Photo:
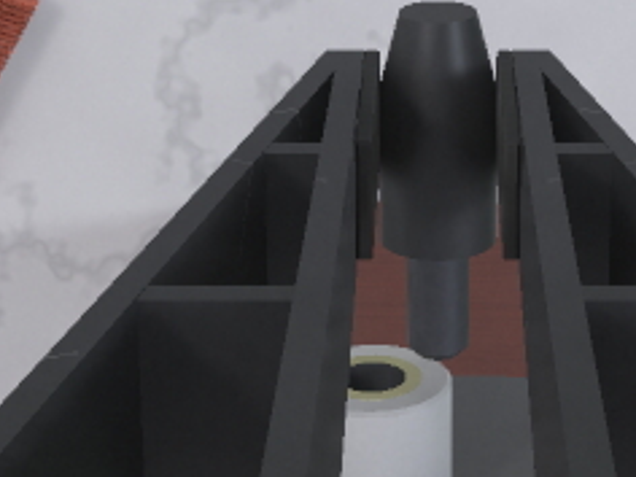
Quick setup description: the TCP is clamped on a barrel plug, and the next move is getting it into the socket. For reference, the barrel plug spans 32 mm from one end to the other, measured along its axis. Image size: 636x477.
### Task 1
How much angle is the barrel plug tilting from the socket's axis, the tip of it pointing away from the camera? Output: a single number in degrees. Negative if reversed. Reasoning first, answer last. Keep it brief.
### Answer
If it were straight, the barrel plug would be seen about 65° from end-on
It's seen about 65° from end-on
Its rear end leans 65 - 65 = 0°
Final answer: 0
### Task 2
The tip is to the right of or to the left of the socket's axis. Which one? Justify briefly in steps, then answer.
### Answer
Tip at (438, 351), socket at (372, 377)
Gap along the axis ≈ 2.2 mm
Pushed straight in, it lands at (438, 373)
Its miss has a component of 66.0 px to the right
Scale that way ≈ 11.08 px/mm
Offset = 66.0 / 11.08 = 6.0 mm
Final answer: right
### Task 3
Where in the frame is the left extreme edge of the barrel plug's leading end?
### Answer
(416, 351)
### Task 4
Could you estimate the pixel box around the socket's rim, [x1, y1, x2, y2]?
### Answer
[337, 362, 406, 392]
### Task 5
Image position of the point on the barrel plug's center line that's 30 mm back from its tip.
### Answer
(438, 33)
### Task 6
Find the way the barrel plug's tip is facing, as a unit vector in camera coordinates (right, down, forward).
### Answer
[0.00, 0.96, 0.30]
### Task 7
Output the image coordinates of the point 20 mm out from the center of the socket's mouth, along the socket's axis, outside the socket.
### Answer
(370, 169)
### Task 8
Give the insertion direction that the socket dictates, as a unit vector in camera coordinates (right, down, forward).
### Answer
[0.00, 0.96, 0.30]
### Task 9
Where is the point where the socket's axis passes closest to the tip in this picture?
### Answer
(371, 354)
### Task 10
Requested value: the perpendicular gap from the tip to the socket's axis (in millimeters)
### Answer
6.0 mm
